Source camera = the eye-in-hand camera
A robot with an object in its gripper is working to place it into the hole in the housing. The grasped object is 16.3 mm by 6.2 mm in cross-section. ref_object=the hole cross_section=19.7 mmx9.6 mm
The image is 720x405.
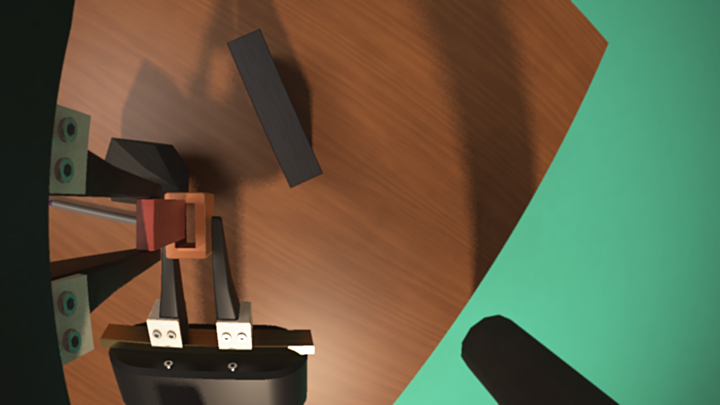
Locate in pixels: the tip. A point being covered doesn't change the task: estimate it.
[178, 218]

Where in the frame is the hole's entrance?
[184, 225]

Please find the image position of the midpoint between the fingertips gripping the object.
[155, 222]

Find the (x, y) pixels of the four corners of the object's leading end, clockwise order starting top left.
[171, 199], [185, 199], [185, 237], [171, 237]

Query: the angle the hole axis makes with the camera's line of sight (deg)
14

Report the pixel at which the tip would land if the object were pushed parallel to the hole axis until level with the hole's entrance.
[179, 218]

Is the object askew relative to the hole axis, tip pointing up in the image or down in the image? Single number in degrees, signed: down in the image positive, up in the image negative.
0

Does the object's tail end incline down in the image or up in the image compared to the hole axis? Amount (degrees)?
0 degrees

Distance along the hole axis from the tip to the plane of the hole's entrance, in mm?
Hard to tell when looking along the axis: roughly 0 to 6 mm. A side view would settle it.

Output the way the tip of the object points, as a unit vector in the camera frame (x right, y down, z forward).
[-0.22, 0.00, 0.97]

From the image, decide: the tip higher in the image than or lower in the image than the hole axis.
Higher

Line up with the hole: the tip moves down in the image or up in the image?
Down

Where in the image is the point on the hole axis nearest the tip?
[183, 226]

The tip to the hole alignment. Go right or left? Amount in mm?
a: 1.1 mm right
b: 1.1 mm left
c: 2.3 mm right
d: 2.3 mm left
c

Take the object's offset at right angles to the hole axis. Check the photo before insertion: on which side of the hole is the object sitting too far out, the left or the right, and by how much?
The left, 2.3 mm

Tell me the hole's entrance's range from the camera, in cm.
17.3 cm
